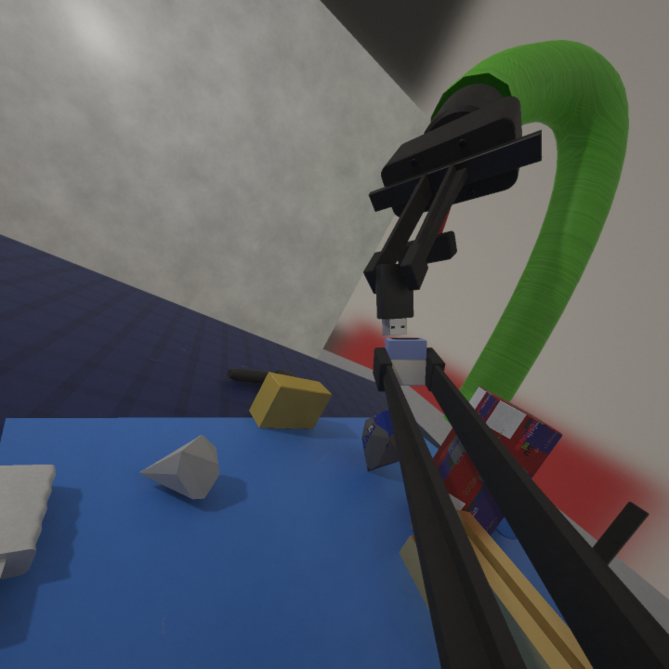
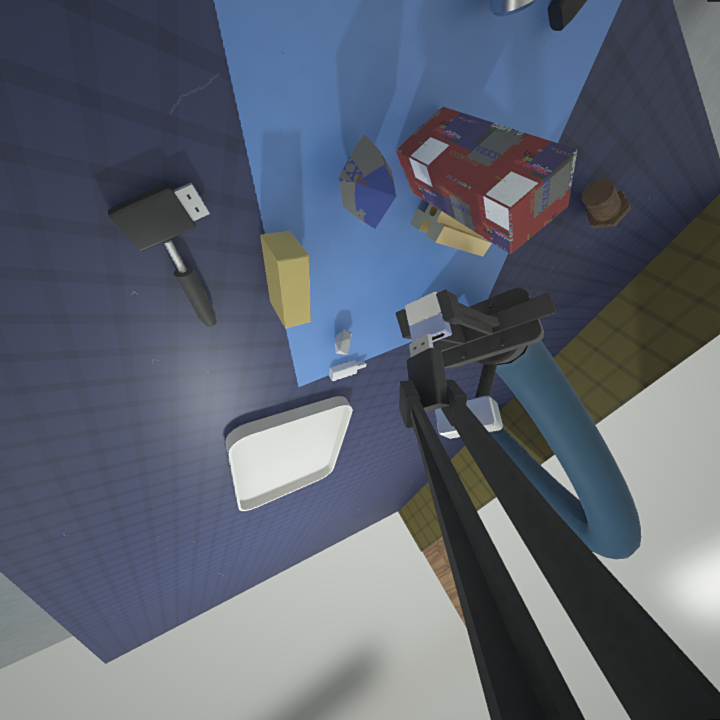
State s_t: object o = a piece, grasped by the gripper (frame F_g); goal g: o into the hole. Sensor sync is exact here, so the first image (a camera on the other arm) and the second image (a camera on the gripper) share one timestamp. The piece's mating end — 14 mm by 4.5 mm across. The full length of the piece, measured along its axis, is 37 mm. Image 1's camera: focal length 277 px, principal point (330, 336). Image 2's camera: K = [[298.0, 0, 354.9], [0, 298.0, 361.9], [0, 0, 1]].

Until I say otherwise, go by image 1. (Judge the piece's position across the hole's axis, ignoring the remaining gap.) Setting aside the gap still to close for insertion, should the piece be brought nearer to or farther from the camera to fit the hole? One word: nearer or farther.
nearer
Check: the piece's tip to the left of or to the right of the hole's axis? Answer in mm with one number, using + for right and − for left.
-5.1
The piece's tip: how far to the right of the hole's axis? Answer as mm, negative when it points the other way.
-5.1
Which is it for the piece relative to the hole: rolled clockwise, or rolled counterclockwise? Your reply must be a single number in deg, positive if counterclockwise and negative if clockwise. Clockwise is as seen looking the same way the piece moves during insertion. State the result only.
+20
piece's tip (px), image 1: (395, 334)
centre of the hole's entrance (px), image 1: (405, 338)
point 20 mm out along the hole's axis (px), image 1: (407, 300)
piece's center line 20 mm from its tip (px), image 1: (394, 297)
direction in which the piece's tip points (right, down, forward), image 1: [0.05, 1.00, 0.08]
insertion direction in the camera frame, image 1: [0.00, 0.99, 0.15]
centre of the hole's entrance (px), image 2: (432, 338)
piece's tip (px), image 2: (421, 339)
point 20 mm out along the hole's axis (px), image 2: (439, 373)
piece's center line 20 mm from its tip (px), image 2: (425, 374)
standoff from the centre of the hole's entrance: 1.2 mm
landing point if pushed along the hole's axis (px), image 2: (420, 337)
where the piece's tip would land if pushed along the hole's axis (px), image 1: (395, 336)
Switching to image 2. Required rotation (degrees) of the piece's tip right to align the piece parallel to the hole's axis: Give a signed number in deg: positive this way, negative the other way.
-4
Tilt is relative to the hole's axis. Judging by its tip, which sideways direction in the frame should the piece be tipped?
Left
